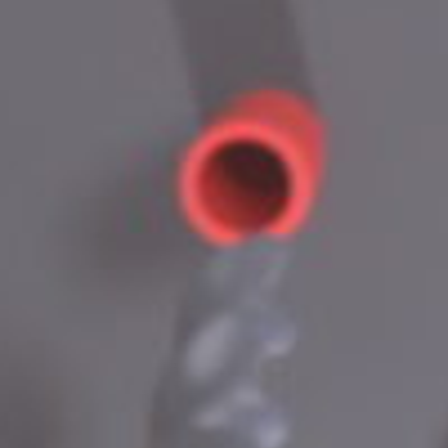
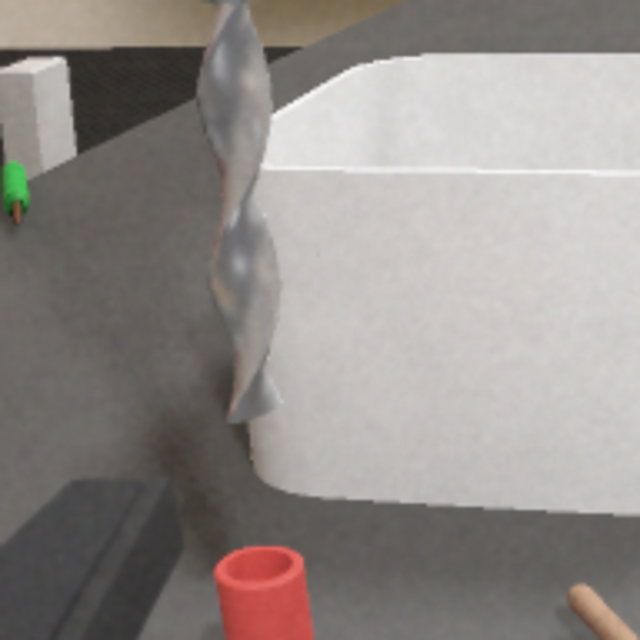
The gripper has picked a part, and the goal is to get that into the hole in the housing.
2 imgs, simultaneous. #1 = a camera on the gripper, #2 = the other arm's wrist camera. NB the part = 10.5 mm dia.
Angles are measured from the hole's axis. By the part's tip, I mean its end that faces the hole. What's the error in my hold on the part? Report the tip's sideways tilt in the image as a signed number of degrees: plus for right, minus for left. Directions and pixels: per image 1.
-2°

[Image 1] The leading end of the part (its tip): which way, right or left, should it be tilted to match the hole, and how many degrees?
Right, 2°

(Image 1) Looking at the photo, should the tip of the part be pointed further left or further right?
It should be pointed further right.

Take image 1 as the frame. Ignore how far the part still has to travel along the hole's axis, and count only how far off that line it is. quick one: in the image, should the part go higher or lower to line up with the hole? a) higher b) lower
a

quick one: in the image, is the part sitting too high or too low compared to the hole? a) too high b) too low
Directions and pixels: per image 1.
b

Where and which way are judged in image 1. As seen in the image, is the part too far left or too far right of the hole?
Too far right

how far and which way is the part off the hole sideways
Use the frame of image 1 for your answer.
3 mm right

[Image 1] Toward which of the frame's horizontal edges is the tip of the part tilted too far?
Toward the top edge

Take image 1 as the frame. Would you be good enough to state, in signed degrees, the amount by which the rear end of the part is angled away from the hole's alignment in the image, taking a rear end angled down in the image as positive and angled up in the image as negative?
+3°

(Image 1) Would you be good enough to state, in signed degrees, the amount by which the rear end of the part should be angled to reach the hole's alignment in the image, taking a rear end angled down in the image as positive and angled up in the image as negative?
-3°
